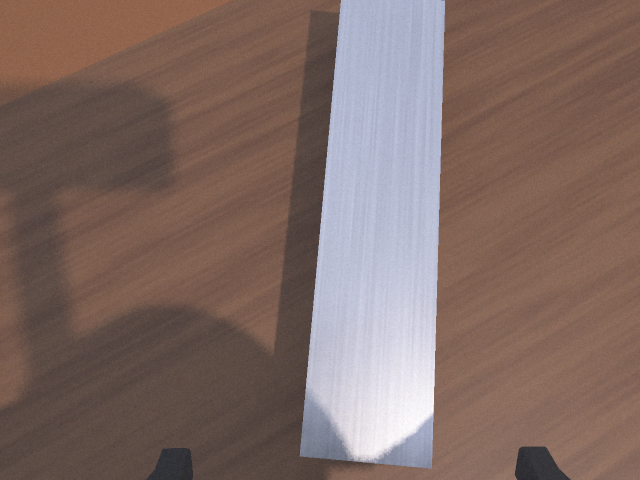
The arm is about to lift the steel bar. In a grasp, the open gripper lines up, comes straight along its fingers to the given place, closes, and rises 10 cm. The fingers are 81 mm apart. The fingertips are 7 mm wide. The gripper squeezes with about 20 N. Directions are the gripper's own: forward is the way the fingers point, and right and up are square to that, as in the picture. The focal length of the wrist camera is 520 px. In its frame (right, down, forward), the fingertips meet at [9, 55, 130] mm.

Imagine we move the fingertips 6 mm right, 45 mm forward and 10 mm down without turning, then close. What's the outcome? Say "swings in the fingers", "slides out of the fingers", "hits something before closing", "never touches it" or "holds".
swings in the fingers
